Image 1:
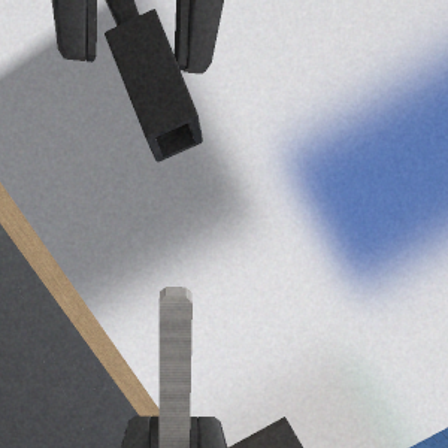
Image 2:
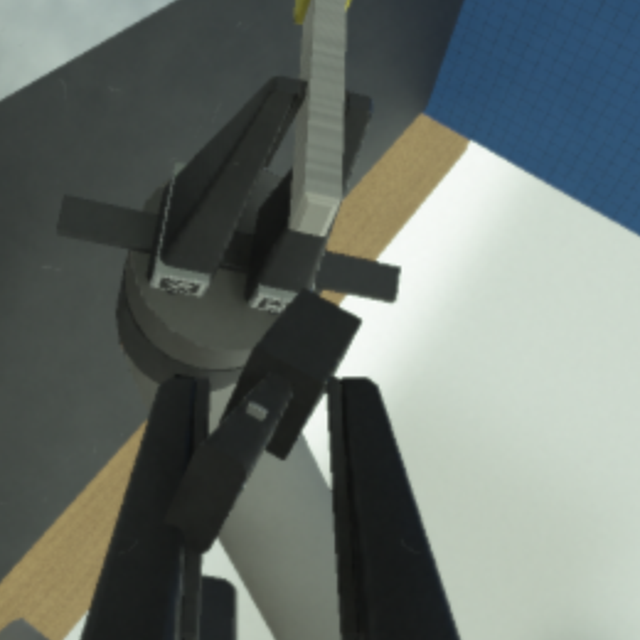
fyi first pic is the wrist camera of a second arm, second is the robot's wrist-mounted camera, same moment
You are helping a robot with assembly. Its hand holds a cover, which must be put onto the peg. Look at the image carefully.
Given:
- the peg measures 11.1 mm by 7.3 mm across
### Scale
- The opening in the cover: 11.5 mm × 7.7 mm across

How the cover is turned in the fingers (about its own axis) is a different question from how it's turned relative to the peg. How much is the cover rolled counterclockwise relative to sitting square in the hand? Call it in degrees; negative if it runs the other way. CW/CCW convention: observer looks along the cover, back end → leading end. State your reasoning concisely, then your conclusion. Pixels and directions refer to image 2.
Across its leading end, its midline runs from (285,322) to (345,355)
Square in the fingers, that would run from (282,334) to (349,343)
So it's rolled about 23° clockwise
=> -23

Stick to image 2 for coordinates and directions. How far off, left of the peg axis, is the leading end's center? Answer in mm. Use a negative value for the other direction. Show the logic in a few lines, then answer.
Leading end at (315,338), peg at (314,219)
Gap along the axis ≈ 31.6 mm
Pushed straight on, it lands at (321,201)
Its miss has a component of 5.9 px right
Scale that way ≈ 5.31 px/mm
Offset = 5.9 / 5.31 = 1.1 mm
=> -1.1

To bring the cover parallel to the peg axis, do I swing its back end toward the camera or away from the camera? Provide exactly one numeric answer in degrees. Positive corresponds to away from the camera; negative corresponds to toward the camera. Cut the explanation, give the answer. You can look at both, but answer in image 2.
+28

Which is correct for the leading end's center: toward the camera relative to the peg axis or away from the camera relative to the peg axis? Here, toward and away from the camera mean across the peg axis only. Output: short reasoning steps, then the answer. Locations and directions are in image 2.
Image 2: leading end at (315,338), peg at (314,219)
Image 1: leading end at (176,140), peg at (175,291)
Let g be the gap along the axis, d the offset away from image 2's camera, and s the offset to the right in image 2
s ≈ 1.1 mm
In image 2 it looks 19.7 mm out along the axis: 0.73 g + 0.68 d = 19.7
In image 1 it looks 31.9 mm out along the axis: 0.97 g - 0.24 d + 0.06 s = 31.9
Solving: g = 31.6 mm, d = -4.9 mm
=> Toward

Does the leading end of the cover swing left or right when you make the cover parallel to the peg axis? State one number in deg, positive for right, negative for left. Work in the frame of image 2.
-15
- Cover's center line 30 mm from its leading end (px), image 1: (125,13)
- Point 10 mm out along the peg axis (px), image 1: (176,246)
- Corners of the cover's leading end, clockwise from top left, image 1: (145,137), (198,114), (203,142), (156,163)
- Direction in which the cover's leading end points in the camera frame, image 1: [0.36, 0.93, -0.06]
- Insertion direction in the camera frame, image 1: [-0.01, 0.94, 0.35]
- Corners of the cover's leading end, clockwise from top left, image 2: (302,285), (364,318), (327,390), (268,357)
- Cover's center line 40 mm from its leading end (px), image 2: (228,463)
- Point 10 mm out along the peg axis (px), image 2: (312,259)
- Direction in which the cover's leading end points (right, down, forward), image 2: [0.34, -0.37, 0.87]
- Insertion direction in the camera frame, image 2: [0.07, -0.78, 0.62]
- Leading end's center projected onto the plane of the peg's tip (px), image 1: (174,285)

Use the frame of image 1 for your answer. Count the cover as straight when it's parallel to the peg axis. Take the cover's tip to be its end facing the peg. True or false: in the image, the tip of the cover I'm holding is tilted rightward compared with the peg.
True

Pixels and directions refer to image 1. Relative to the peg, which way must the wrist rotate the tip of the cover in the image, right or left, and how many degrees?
Left, 22 degrees

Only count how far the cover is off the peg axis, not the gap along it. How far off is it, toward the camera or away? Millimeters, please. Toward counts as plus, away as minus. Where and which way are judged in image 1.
-5.2 mm
